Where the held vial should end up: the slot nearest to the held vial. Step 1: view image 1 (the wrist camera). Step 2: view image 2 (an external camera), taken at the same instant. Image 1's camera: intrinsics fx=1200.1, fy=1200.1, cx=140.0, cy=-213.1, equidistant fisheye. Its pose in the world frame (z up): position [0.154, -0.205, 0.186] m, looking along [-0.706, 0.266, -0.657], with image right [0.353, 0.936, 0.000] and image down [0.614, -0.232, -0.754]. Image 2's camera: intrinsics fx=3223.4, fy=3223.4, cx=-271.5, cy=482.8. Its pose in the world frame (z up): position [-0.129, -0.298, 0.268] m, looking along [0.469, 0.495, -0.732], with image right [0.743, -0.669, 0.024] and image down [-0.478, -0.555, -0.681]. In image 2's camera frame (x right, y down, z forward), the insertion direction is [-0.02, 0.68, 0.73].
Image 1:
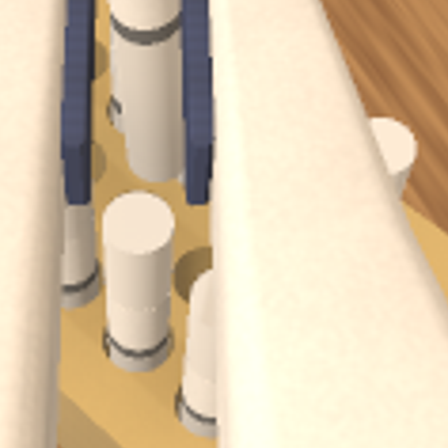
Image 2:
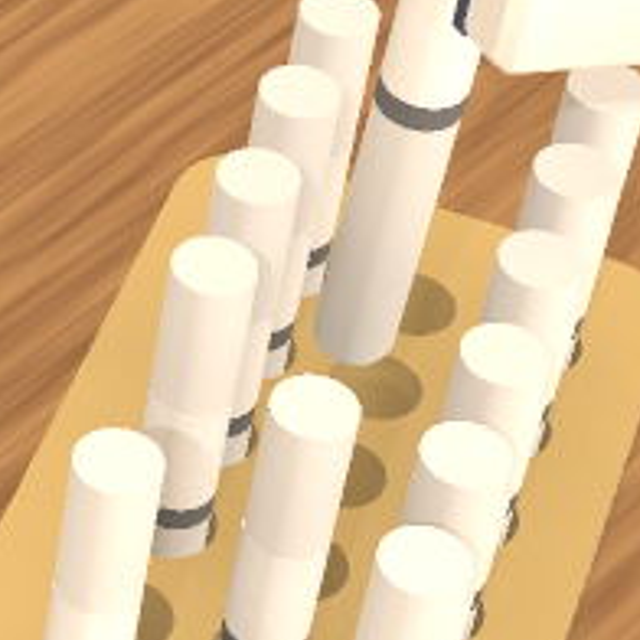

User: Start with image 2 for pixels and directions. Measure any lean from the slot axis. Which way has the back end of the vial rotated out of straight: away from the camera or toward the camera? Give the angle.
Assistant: Toward the camera, 2.2°
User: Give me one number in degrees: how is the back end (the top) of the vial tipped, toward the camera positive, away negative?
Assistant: +2.2°
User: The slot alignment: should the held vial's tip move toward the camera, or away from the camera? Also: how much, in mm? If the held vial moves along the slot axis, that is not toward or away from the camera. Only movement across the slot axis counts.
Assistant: toward, 2.0 mm
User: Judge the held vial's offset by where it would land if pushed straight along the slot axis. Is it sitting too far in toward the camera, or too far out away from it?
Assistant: Too far out away from it
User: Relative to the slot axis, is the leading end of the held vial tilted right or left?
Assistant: left
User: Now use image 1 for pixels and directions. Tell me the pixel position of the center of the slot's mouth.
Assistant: (138, 218)
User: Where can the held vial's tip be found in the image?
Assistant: (158, 159)
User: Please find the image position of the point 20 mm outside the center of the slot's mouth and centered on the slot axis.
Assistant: (138, 148)
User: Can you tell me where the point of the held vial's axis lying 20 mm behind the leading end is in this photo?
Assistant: (151, 76)
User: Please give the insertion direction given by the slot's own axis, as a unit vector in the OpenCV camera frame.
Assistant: [0.00, 0.75, 0.66]
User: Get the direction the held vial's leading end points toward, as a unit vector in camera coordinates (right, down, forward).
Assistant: [0.05, 0.75, 0.66]
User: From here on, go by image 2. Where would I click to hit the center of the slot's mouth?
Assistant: (338, 472)
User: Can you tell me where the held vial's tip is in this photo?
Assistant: (351, 338)
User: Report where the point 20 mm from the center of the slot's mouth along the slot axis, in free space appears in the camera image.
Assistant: (370, 333)
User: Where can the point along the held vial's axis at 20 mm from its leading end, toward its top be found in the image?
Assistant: (392, 194)
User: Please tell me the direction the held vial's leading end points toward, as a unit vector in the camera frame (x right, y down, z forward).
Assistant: [-0.05, 0.65, 0.76]
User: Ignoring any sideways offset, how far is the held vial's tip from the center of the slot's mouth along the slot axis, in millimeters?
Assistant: 16.9 mm
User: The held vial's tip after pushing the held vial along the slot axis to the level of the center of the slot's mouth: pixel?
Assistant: (324, 455)
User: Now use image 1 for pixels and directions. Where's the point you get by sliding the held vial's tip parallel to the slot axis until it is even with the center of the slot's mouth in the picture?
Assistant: (156, 218)
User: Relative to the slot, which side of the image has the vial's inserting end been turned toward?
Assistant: Right
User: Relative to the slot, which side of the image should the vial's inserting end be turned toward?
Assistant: Left
